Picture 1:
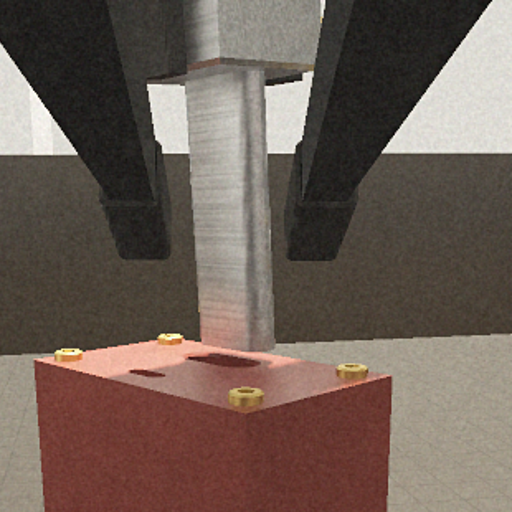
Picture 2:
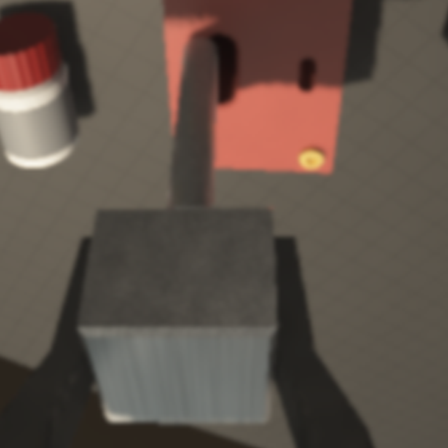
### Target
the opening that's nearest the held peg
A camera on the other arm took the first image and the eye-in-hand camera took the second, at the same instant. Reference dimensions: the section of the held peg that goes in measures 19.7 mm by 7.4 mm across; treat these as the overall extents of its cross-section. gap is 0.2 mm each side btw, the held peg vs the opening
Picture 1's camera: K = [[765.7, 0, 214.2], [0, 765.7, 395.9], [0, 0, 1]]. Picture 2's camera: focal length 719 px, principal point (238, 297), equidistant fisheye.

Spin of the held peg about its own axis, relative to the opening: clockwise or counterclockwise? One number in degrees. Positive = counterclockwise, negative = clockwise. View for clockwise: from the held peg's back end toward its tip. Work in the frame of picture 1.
0
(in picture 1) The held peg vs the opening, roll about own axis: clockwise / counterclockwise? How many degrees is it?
0°
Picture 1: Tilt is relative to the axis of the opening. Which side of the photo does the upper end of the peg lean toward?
The left.
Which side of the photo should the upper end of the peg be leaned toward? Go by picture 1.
The right.
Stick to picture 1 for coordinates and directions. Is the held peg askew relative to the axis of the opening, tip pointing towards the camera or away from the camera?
Away
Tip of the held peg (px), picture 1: (237, 345)
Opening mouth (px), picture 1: (219, 359)
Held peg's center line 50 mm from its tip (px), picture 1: (224, 100)
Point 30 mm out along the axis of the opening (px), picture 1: (217, 217)
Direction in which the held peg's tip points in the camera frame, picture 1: [0.06, 0.96, 0.27]
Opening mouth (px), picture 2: (219, 71)
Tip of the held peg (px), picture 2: (200, 73)
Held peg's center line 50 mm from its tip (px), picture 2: (189, 241)
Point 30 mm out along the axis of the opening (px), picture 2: (207, 159)
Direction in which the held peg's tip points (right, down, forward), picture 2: [0.00, -0.80, 0.60]
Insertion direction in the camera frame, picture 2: [0.06, -0.80, 0.60]
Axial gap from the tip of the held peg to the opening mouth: 2.7 mm
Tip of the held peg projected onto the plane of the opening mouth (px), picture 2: (201, 66)
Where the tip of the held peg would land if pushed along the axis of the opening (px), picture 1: (237, 357)
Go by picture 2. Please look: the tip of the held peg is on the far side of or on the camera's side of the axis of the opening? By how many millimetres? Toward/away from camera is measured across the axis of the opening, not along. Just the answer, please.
Camera's side, 0.7 mm
